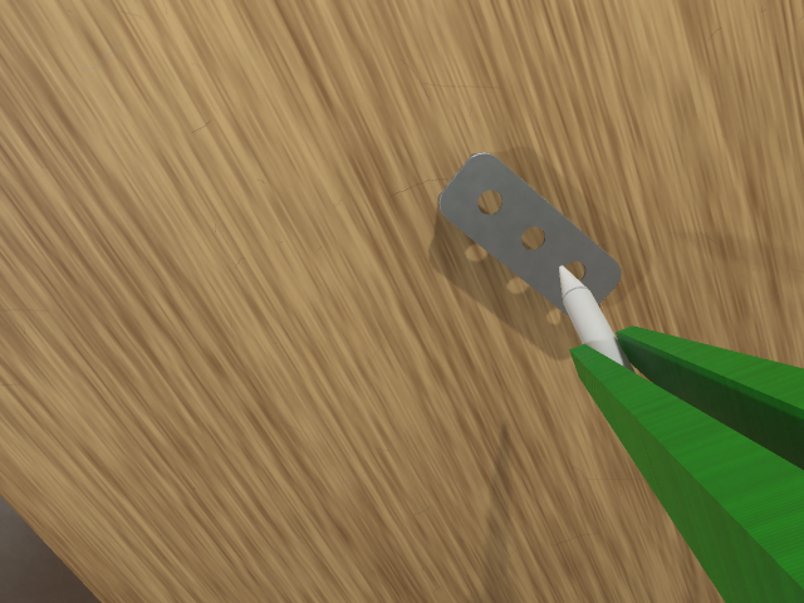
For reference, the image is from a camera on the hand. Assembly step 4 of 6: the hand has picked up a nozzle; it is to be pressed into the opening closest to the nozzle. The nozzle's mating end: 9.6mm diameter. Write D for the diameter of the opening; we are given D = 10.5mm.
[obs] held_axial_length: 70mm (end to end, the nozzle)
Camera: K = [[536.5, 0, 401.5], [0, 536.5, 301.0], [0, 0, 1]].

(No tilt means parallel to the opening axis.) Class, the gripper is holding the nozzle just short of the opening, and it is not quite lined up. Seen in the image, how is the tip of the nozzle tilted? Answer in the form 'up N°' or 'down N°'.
up 20.7°
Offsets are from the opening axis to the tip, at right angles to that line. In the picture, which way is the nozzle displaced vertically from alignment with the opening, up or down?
Down
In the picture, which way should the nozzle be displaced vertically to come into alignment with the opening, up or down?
Up
